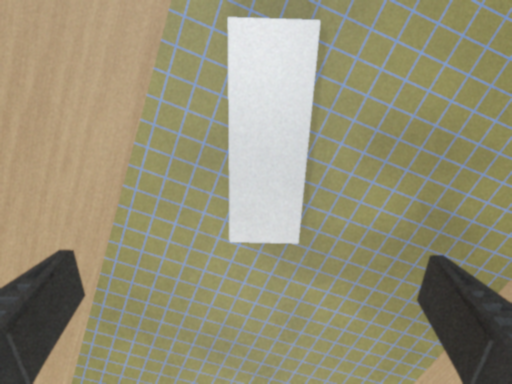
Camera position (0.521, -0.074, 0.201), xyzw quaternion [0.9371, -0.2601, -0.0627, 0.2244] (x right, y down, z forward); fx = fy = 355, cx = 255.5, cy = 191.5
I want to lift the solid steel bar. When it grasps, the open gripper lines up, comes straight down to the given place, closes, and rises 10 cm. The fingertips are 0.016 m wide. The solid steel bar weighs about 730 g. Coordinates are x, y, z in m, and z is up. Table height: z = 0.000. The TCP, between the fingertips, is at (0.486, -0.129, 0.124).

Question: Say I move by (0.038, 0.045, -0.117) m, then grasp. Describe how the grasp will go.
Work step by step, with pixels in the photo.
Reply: Open fingertips: (177, 25) and (368, 29)
Their height above the table: 0.007 m
Way in: clear.
The fingers overlap it by 0.010 m from their tips.
Width at the pads: 0.042 m
Once gripped, the pads press on it head-on.
Weight: about 730 g
Center of mass: (267, 142), 0.059 m horizontally from the middle of where it's gripped
That's more twist than the pads can resist.
Answer: It swings in the fingers, since they grip too far from its center of mass.

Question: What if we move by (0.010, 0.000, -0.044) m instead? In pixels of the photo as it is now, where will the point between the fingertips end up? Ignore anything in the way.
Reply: (276, 188)

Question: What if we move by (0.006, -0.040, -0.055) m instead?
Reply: (309, 249)

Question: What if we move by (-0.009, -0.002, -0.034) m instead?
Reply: (233, 228)

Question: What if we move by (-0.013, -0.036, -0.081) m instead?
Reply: (268, 229)
